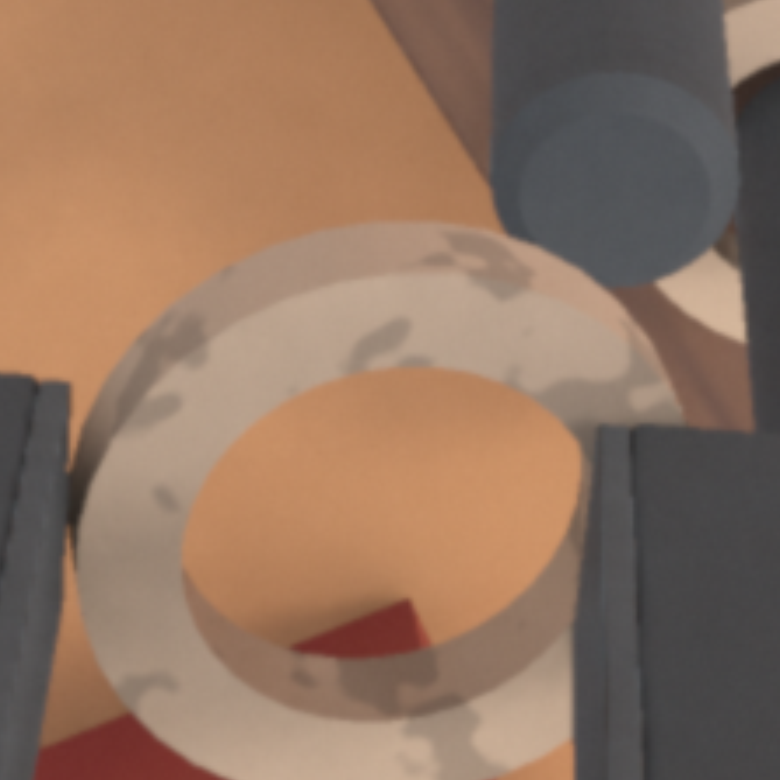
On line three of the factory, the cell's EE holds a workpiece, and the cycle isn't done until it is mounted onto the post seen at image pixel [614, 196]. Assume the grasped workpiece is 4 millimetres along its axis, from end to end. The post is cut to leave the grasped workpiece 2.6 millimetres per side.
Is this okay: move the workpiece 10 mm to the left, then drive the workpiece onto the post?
Not yet. That move goes the wrong way. Tilt the workpiece's rear end 11° to the left, pivoting on its leading end. Shift the workpiece 10 mm to the right. Then guide it straight on.
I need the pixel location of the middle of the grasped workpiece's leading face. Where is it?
(375, 488)
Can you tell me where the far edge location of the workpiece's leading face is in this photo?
(378, 737)
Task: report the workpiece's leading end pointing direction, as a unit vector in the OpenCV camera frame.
[-0.13, -0.48, 0.87]
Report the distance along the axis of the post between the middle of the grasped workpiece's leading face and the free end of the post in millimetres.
25 mm
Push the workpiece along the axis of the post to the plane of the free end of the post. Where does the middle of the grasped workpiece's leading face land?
(394, 175)
